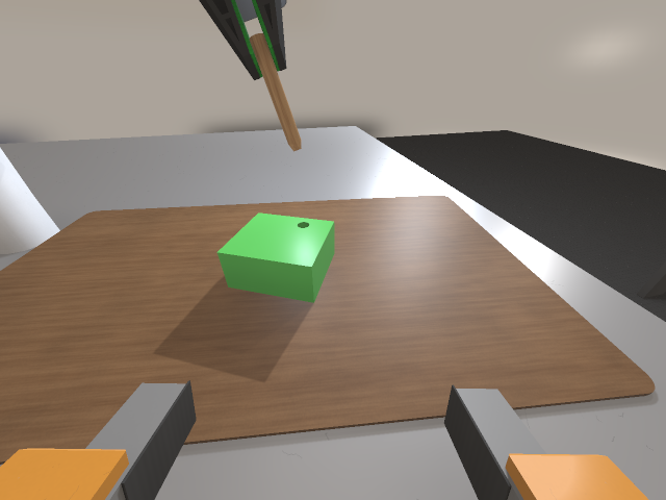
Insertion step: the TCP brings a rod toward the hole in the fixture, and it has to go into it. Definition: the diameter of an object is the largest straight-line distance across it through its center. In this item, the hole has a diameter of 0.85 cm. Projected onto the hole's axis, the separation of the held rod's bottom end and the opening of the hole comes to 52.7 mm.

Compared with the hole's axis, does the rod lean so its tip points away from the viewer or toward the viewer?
Toward
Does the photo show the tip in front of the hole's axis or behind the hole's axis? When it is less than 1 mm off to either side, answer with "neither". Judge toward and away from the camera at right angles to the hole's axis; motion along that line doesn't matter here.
In front
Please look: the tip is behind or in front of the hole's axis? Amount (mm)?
6.6 mm in front
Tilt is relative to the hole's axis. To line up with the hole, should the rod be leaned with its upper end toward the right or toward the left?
Its upper end should be leaned toward the right.
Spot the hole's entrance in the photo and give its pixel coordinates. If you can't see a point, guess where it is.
[303, 224]
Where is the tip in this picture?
[297, 150]
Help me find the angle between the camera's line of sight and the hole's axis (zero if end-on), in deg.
60
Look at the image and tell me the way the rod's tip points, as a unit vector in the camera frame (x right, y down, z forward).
[0.32, 0.87, 0.37]
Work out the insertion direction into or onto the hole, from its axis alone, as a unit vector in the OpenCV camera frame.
[0.01, 0.83, 0.56]
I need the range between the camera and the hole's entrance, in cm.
18.4 cm
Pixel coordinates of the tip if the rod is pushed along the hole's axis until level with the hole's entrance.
[304, 229]
